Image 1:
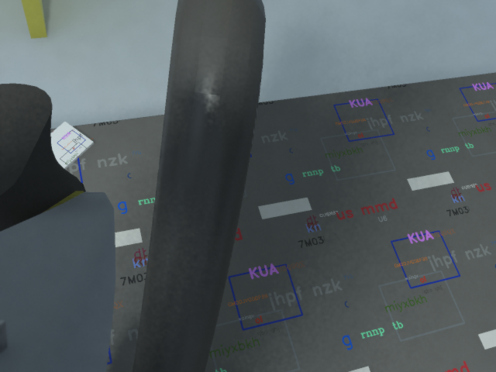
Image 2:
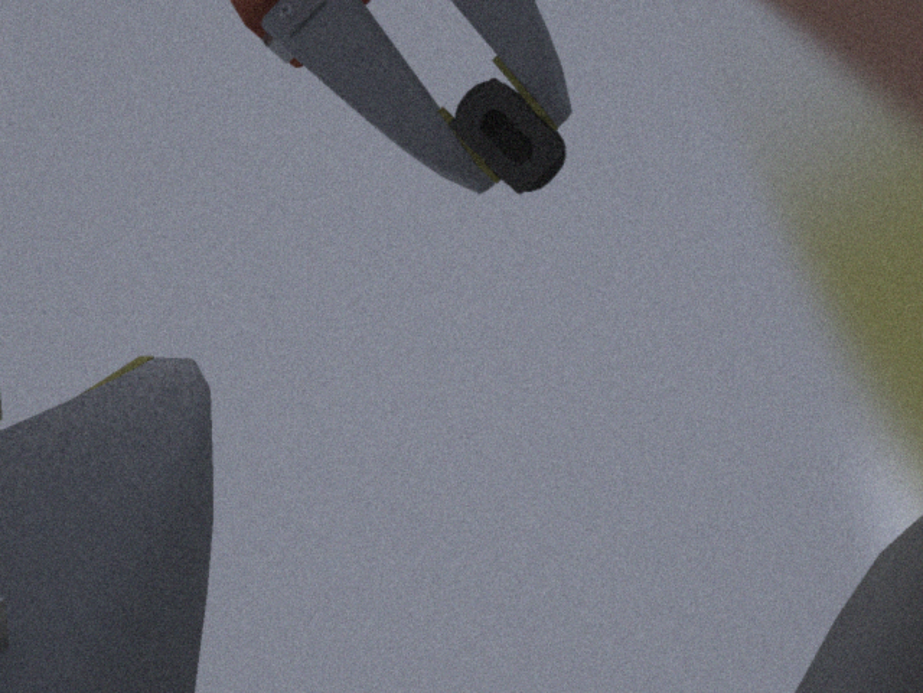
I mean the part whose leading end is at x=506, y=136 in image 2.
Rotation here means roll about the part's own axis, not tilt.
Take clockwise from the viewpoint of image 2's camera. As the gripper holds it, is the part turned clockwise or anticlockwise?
Anticlockwise

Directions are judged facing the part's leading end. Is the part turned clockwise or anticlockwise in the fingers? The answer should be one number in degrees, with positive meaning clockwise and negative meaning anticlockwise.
-4

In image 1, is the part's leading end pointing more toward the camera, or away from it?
Away

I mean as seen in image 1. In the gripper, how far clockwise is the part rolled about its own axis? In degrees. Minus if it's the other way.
4

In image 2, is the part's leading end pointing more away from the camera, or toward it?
Toward
